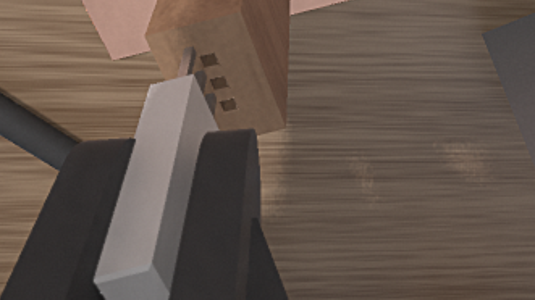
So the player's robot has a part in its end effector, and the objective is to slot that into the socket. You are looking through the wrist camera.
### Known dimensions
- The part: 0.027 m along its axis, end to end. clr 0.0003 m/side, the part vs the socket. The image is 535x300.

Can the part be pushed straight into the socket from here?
No. Move the part 0.2 cm right and 0.2 cm away from the camera. Then slide it straight in.

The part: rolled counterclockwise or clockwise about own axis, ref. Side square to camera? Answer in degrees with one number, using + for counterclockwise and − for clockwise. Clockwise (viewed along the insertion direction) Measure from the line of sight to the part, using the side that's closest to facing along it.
28

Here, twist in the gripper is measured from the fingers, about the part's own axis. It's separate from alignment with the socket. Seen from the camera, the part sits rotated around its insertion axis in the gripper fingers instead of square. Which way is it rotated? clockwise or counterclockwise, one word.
counterclockwise

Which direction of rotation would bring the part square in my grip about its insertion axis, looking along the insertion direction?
Clockwise

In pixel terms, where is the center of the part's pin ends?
(201, 74)

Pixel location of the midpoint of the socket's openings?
(218, 84)

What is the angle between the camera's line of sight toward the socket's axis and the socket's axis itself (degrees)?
42°

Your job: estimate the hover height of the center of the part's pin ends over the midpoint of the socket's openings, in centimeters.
0.0 cm

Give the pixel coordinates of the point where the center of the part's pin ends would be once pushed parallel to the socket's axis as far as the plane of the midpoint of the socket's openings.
(201, 71)

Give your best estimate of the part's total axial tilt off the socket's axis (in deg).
0°
